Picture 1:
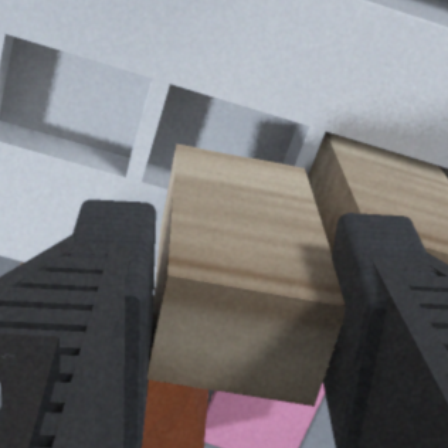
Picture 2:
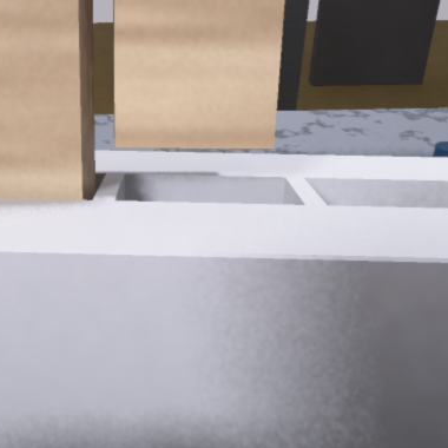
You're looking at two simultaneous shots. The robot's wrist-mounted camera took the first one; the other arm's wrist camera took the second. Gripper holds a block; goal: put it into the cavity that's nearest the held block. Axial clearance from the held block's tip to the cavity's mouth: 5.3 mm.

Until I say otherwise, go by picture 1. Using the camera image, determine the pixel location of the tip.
(231, 197)

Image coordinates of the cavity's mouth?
(224, 154)

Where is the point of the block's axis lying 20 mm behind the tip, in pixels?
(236, 256)

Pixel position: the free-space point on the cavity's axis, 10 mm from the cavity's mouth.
(226, 178)

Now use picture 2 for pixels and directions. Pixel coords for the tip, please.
(188, 140)

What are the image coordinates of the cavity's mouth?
(206, 187)

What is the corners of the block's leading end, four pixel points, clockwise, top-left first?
(113, 132), (251, 133), (273, 149), (114, 148)

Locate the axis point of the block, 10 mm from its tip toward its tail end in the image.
(191, 59)

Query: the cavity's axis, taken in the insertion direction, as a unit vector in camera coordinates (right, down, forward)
[-0.02, 0.94, 0.34]

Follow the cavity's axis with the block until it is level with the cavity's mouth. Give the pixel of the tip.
(187, 180)

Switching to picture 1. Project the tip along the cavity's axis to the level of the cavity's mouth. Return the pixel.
(230, 184)

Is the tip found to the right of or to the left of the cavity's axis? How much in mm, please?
0.5 mm right

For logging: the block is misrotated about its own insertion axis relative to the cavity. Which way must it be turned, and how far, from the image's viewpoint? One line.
clockwise 5.8 degrees

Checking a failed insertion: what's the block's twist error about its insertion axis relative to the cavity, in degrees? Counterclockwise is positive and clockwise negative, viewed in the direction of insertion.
5.8°

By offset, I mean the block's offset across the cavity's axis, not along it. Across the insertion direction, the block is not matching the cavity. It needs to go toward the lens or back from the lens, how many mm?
Toward the lens, 5.0 mm.

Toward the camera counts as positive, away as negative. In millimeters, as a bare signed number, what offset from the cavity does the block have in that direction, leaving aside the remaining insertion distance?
-5.0

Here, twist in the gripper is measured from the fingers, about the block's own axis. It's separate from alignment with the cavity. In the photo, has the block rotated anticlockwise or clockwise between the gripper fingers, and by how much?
It has rotated 8.2° clockwise between the fingers.

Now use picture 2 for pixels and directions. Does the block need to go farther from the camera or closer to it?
Closer to the camera, by 4.3 mm.

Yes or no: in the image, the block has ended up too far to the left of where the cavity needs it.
Yes
